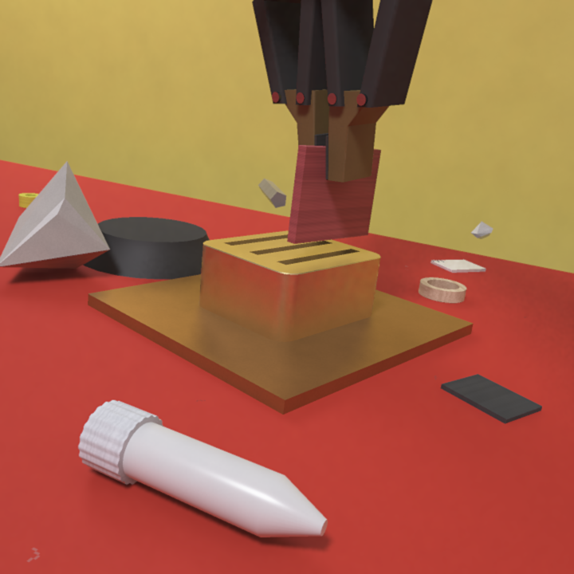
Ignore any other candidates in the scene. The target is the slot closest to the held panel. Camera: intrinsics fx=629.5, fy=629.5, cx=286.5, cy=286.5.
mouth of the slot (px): [321, 256]
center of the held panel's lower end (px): [330, 238]
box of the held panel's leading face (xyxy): [287, 233, 368, 244]
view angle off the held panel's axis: 78.5 degrees
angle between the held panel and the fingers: 8.0 degrees
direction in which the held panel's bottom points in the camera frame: [-0.12, 0.95, 0.28]
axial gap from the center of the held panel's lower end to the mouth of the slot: 9.3 mm
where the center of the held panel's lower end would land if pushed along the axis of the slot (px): [327, 257]
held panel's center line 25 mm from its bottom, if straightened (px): [337, 185]

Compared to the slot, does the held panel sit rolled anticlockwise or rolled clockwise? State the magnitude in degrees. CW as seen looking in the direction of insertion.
clockwise, 0.6 degrees

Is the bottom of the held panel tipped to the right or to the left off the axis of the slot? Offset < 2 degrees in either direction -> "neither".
neither

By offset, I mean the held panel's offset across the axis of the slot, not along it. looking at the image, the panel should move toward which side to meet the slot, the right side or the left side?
the left side

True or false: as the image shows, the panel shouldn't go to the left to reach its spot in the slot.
False
